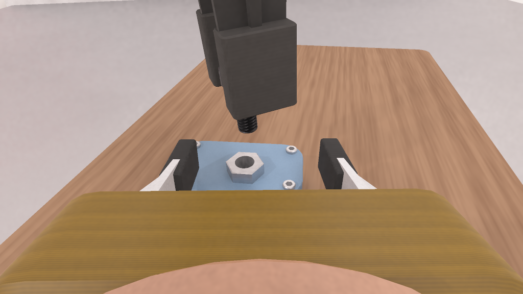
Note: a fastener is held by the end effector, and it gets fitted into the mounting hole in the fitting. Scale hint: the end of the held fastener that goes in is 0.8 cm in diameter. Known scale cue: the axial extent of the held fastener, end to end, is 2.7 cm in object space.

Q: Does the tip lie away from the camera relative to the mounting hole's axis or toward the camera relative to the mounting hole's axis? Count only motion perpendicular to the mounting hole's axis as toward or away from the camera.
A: Away
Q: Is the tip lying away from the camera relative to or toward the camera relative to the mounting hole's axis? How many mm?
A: Away, 3.7 mm
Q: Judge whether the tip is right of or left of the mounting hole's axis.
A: Right
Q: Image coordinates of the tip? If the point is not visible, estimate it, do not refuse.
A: [248, 128]
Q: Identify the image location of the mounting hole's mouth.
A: [244, 161]
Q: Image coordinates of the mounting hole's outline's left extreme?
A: [234, 162]
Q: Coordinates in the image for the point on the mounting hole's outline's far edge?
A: [244, 155]
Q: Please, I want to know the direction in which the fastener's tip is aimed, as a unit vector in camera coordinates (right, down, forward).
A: [0.08, 0.78, 0.62]
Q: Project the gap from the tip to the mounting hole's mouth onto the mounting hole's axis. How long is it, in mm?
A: 14.3 mm
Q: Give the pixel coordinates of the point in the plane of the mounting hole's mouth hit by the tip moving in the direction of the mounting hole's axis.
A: [249, 156]
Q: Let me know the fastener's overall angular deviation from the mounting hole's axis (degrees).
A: 3.2 deg
